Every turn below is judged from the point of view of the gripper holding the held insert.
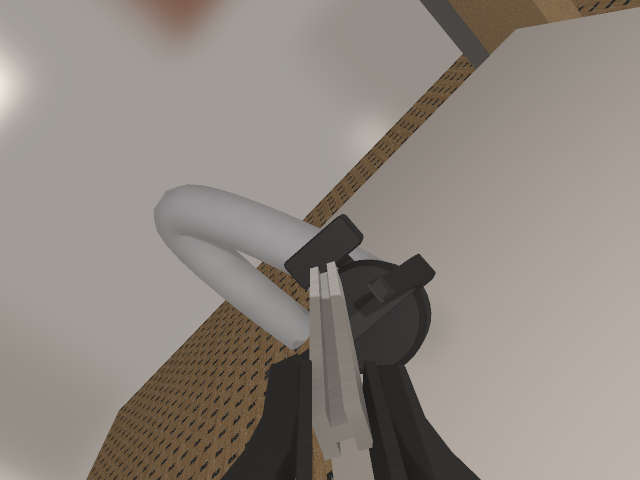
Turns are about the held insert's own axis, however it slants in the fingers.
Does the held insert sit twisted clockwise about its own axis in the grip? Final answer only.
no

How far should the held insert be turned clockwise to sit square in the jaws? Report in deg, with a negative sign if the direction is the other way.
19
